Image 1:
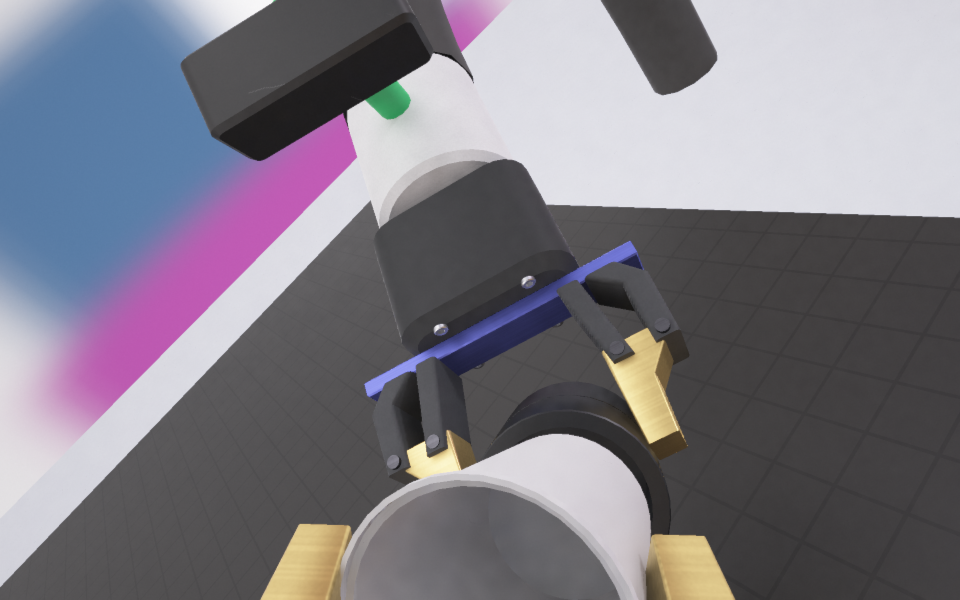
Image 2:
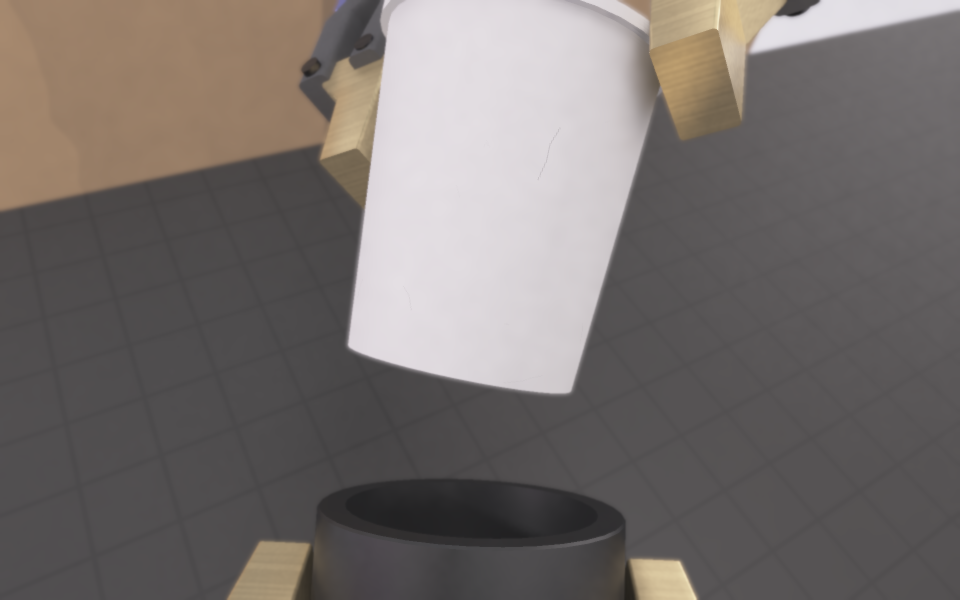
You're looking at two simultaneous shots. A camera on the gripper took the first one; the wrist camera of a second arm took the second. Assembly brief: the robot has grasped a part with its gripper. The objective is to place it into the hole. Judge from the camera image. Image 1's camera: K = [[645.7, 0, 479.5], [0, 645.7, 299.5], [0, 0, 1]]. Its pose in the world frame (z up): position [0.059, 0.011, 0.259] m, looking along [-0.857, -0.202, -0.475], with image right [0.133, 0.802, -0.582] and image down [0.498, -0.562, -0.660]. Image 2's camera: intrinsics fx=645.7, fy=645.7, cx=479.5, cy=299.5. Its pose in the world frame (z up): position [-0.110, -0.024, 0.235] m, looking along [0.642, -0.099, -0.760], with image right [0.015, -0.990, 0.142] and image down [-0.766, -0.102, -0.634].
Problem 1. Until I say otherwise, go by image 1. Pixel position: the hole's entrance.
x=568, y=508
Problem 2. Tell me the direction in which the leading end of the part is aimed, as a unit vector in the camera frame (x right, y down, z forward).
[0.35, -0.01, 0.94]
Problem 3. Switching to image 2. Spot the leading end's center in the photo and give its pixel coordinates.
x=460, y=366
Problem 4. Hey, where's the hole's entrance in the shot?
x=471, y=505
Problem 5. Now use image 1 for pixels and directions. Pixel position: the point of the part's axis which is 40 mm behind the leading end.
x=513, y=590
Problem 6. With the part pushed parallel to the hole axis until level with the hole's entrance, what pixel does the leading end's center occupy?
x=569, y=486
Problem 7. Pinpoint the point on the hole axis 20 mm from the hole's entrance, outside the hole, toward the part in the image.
x=564, y=536
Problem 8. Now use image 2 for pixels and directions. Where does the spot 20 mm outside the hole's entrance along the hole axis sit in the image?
x=476, y=395
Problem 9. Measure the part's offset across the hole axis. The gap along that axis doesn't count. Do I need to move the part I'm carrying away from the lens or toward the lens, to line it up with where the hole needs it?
I need to move it away from the lens.
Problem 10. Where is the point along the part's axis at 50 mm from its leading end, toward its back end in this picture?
x=516, y=93
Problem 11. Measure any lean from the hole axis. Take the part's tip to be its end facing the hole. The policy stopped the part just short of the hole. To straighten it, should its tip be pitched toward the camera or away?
Its tip should be pitched toward the camera.
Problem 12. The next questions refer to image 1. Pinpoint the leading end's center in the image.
x=564, y=517
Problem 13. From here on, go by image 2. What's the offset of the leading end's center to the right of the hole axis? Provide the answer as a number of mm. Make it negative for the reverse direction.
-3.3
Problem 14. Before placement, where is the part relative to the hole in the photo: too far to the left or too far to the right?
It's too far to the left.
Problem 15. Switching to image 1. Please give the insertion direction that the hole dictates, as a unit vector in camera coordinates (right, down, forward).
[0.18, -0.02, 0.98]
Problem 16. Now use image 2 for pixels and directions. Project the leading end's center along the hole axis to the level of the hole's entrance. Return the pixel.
x=452, y=511
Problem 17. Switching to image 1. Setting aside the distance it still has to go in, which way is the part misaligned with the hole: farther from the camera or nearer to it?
Nearer
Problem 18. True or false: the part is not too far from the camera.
True
